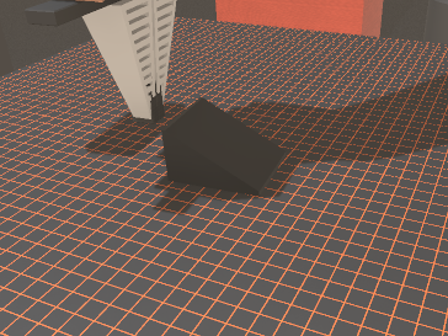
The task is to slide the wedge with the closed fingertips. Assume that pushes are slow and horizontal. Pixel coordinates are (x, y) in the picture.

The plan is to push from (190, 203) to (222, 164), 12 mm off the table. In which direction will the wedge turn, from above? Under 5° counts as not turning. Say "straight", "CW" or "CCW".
CCW
